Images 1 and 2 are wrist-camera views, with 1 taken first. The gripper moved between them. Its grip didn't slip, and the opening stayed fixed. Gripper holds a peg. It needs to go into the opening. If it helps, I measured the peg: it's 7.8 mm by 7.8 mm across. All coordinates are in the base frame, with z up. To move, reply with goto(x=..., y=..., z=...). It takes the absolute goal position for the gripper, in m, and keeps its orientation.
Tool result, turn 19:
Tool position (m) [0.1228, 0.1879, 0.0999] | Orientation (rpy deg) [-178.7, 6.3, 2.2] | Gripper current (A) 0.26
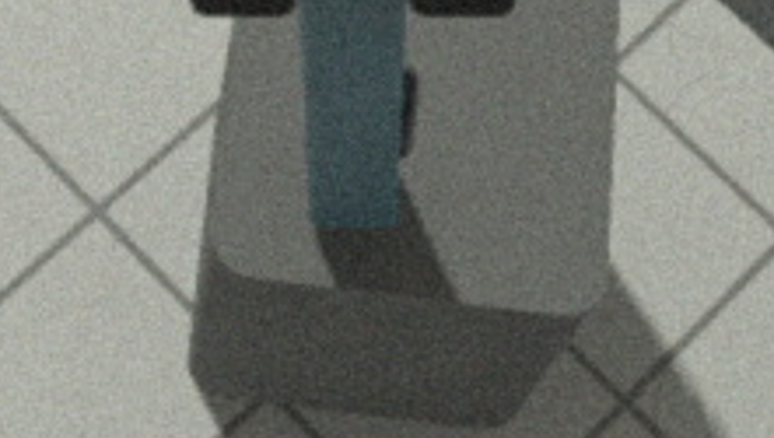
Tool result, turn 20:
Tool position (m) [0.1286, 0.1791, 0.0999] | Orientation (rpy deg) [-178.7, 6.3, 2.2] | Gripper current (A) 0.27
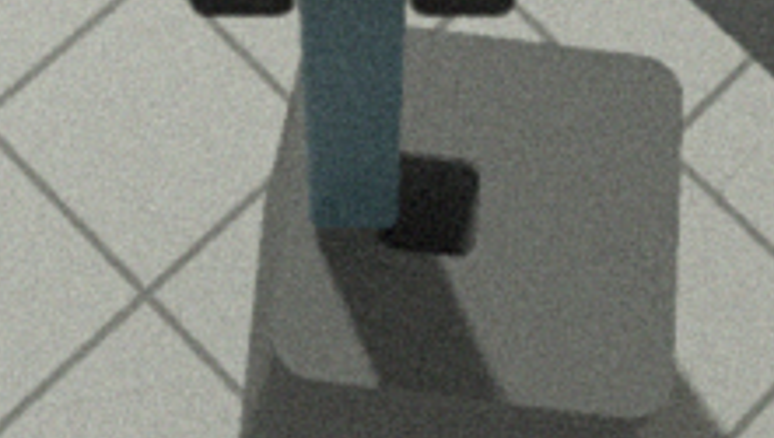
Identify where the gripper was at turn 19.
[0.1228, 0.1879, 0.0999]
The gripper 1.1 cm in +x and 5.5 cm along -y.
goto(x=0.1396, y=0.1241, z=0.0999)
